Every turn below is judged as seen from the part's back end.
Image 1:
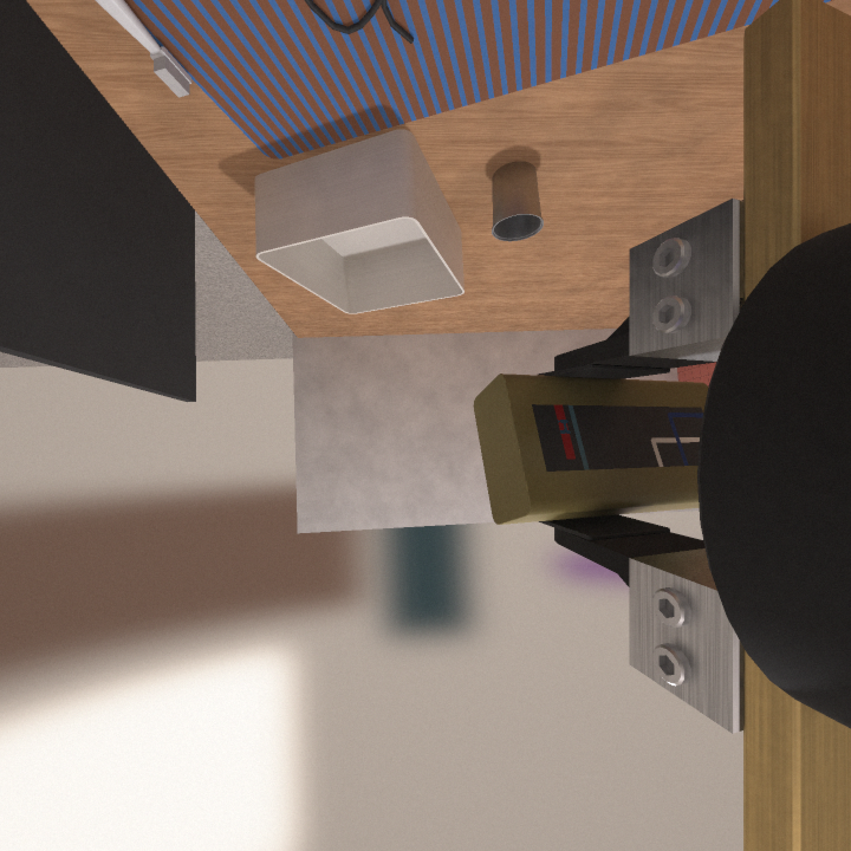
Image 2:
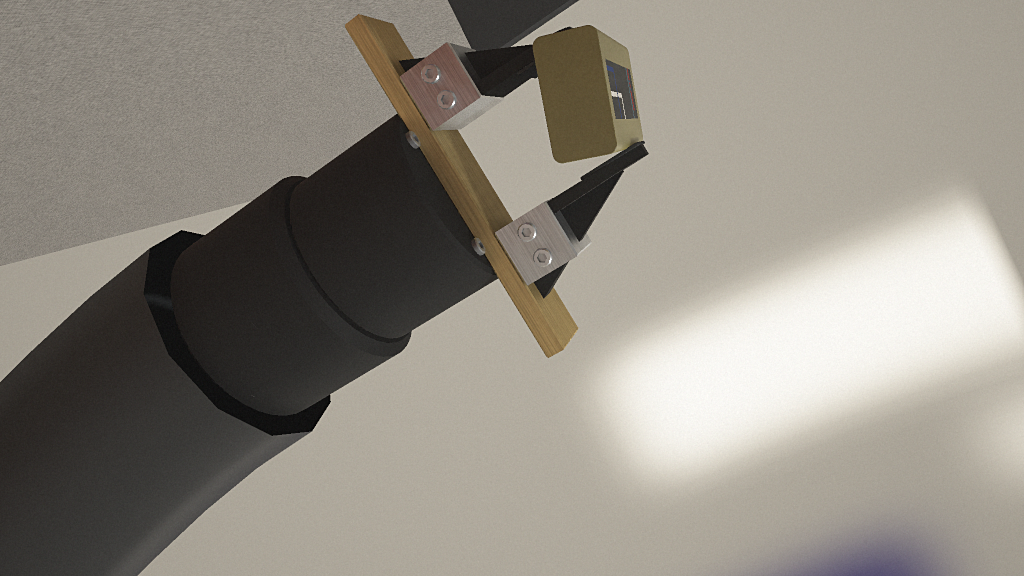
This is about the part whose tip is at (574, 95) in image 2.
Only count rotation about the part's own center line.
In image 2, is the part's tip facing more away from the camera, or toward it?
Toward
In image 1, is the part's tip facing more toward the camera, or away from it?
Away
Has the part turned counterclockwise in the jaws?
Yes
